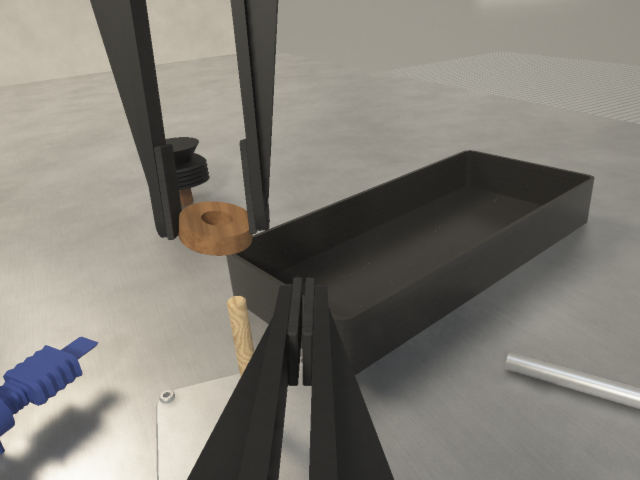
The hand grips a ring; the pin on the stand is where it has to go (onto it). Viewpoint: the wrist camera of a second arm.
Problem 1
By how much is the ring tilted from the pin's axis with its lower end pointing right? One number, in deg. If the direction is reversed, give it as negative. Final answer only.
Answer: -12
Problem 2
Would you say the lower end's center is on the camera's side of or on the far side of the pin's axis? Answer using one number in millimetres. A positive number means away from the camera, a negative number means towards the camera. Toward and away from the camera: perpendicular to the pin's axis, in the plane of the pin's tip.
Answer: 1.2
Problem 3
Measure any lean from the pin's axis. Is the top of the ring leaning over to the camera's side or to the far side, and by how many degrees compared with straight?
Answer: To the camera's side, 6 degrees.
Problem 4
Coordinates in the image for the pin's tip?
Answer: [235, 299]
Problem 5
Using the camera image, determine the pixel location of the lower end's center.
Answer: [215, 236]
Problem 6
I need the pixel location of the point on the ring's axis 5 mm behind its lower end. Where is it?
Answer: [216, 224]
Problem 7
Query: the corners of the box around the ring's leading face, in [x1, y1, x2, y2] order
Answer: [178, 219, 251, 256]
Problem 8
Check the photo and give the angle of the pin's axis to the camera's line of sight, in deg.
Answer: 58°
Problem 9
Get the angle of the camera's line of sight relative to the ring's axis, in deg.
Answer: 60°
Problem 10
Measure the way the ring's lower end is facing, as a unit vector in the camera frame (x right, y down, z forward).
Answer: [-0.16, 0.86, 0.49]
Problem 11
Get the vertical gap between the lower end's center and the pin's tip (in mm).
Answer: 26.8 mm
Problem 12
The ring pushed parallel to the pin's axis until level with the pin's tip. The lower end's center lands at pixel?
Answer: [227, 299]
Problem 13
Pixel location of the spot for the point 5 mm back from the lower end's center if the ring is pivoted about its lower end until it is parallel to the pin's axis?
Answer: [213, 224]
